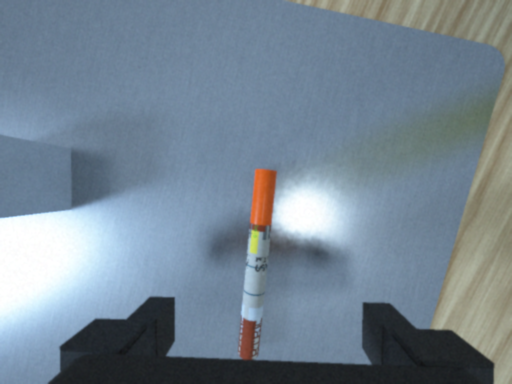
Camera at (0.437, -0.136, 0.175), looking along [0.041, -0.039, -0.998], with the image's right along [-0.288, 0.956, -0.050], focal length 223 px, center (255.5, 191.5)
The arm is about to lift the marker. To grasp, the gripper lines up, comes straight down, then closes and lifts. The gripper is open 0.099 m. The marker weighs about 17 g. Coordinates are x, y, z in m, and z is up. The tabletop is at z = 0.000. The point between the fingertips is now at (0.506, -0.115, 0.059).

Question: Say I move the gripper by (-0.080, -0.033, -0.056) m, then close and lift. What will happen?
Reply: It's held firmly, and lifts cleanly.

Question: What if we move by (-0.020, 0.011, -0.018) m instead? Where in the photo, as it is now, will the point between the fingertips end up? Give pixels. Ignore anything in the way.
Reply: (293, 278)

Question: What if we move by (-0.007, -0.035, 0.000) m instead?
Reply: (206, 289)

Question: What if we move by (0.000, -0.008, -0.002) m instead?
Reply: (252, 314)

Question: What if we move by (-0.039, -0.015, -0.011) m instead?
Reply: (261, 238)

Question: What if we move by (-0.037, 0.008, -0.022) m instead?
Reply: (296, 249)

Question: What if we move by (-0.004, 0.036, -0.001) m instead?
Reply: (335, 334)

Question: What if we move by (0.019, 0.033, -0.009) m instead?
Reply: (313, 362)

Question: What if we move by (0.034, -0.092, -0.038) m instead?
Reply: (130, 293)
